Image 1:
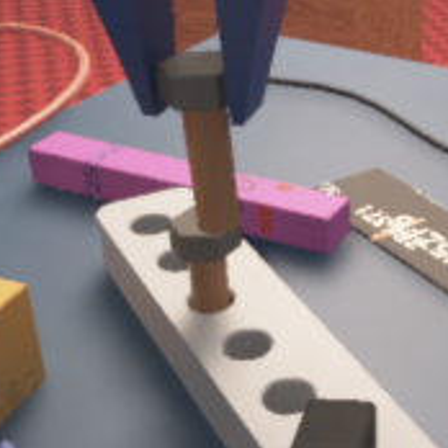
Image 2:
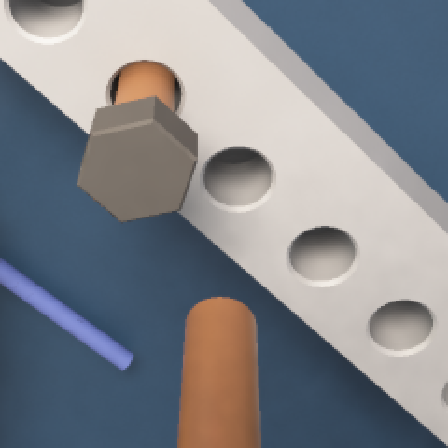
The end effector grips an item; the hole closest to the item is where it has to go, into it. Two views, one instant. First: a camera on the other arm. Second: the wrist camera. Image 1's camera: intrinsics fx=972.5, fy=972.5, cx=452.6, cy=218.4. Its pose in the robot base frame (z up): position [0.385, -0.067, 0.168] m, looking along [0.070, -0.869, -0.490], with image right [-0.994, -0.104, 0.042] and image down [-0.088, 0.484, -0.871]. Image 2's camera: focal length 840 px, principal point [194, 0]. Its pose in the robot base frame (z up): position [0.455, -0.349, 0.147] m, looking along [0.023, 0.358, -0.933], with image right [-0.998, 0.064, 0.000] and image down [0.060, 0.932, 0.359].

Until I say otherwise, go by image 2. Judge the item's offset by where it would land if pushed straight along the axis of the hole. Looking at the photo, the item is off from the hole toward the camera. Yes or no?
No
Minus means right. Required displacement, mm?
-4.2 mm
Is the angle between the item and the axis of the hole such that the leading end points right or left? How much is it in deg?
2.2° right
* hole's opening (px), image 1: [247, 344]
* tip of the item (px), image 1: [219, 223]
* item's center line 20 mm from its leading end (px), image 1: [209, 146]
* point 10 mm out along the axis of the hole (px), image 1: [244, 311]
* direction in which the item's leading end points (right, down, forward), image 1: [0.00, 0.87, 0.49]
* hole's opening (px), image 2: [237, 179]
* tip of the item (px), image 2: [220, 325]
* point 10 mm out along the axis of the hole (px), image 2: [240, 212]
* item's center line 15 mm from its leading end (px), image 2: [219, 410]
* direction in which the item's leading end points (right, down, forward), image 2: [0.04, -0.36, 0.93]
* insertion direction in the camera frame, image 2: [0.00, -0.36, 0.93]
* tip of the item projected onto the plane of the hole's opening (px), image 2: [215, 185]
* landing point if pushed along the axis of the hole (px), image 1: [229, 344]
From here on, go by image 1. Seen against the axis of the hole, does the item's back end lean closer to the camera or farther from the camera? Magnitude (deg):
0.8° farther
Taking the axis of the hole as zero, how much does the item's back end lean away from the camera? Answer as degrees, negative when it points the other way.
+0.8
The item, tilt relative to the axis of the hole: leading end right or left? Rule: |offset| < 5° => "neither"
neither
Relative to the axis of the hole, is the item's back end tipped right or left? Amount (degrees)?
2.1° left
